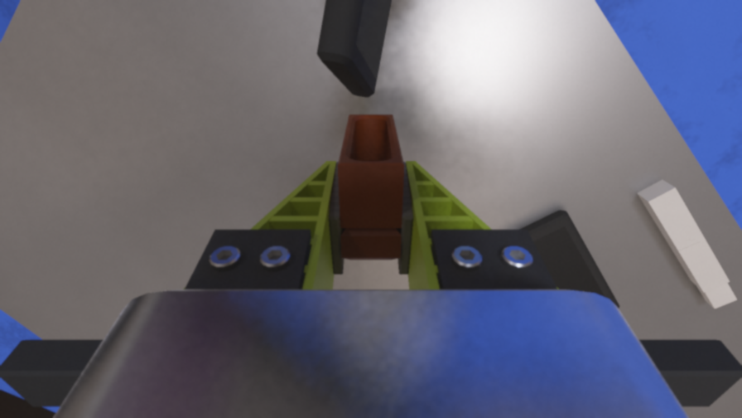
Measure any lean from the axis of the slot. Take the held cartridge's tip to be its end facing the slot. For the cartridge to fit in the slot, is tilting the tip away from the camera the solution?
Yes
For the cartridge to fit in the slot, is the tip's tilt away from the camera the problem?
No
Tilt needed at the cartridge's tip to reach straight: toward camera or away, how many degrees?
Away, 21°
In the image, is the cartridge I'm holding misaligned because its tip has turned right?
No
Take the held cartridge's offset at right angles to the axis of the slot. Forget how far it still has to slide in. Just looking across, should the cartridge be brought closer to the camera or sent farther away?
closer
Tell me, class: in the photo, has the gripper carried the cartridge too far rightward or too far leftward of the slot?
It has carried it too far leftward.
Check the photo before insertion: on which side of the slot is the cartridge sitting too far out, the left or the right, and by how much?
The left, 5.3 mm
